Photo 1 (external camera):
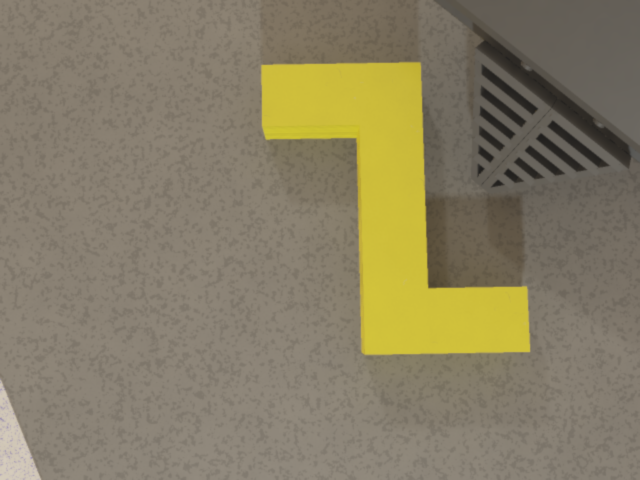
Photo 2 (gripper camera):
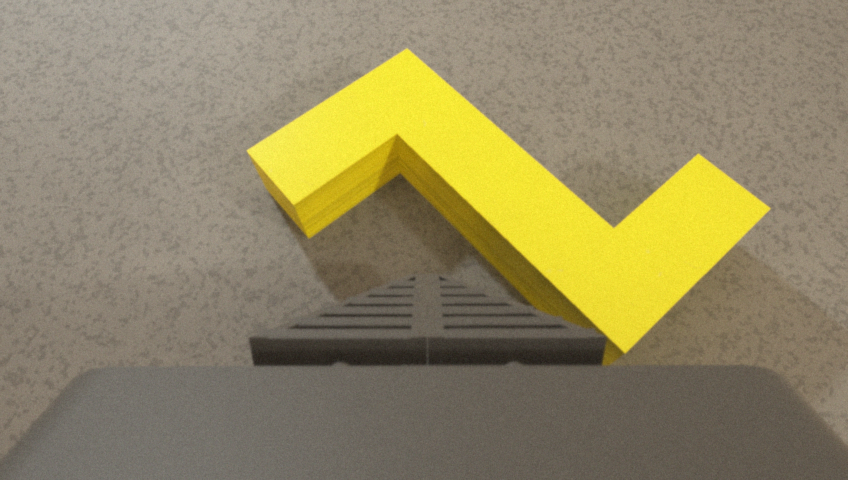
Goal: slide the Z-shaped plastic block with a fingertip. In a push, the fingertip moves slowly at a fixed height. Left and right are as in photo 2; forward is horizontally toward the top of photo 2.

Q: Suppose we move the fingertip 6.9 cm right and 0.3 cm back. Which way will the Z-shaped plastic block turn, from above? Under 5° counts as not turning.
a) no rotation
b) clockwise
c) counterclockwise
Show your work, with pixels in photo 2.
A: The push goes from (427, 299) to (662, 308).
In photo 2, it goes mostly right.
The center of mass is at (496, 197).
The push's line passes below the center of mass.
Pushing right, below the center of mass, turns it counterclockwise.
Answer: c

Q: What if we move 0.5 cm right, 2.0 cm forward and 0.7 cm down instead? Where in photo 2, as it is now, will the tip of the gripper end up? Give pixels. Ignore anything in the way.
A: (443, 247)
